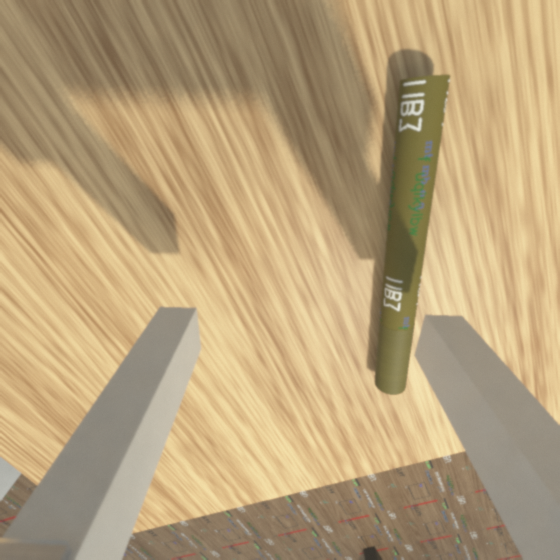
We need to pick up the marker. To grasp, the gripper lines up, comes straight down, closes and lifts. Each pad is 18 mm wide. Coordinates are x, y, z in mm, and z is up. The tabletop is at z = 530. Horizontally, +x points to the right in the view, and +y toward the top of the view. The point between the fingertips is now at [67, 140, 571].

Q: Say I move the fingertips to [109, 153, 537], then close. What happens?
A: It's held firmly, and lifts cleanly.

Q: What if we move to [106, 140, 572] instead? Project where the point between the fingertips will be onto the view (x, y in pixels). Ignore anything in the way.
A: [417, 334]

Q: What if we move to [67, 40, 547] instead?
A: [299, 449]
